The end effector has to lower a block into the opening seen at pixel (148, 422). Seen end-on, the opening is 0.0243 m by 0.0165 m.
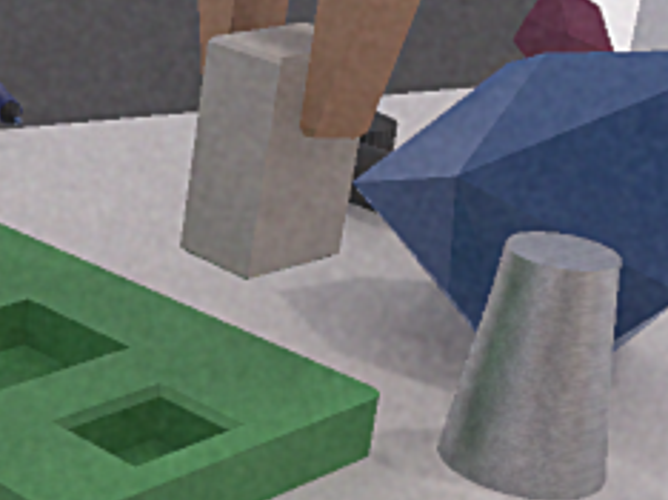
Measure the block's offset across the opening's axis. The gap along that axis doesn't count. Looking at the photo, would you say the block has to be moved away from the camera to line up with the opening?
No
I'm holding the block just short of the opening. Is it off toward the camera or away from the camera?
It's off away from the camera.
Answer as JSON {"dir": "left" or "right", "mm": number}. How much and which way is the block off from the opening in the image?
{"dir": "right", "mm": 15.1}
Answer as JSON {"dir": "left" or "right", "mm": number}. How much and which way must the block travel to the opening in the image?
{"dir": "left", "mm": 15.1}
